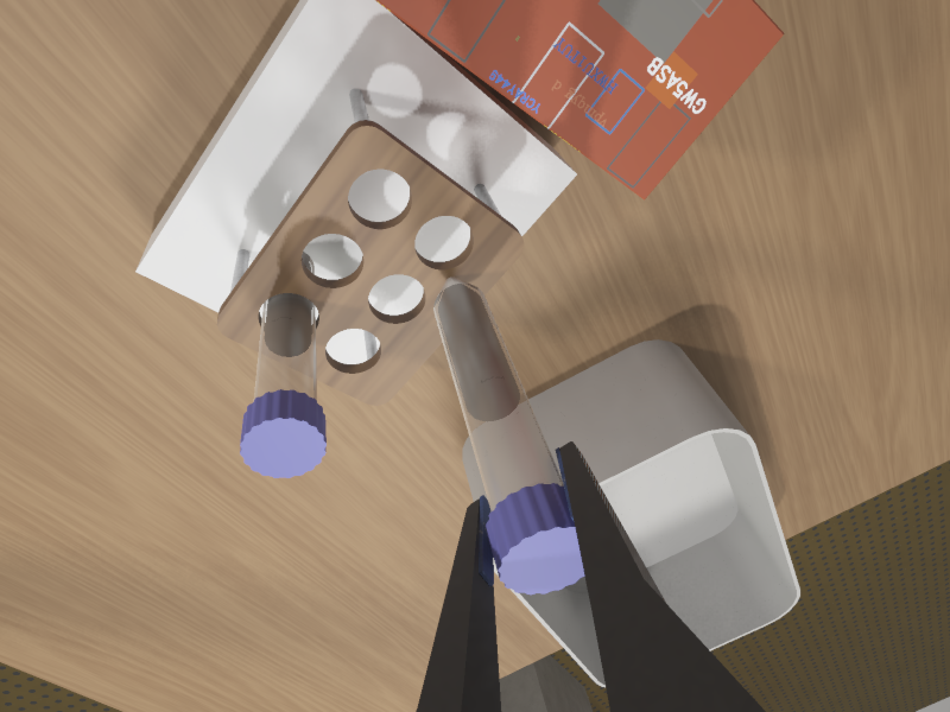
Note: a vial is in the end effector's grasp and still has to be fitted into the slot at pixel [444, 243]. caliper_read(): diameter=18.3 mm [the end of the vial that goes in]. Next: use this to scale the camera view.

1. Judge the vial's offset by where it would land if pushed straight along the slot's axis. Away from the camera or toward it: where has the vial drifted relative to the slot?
Away from it
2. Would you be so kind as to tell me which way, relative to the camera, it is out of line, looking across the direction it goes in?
Away from the camera
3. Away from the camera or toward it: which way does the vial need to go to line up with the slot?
toward
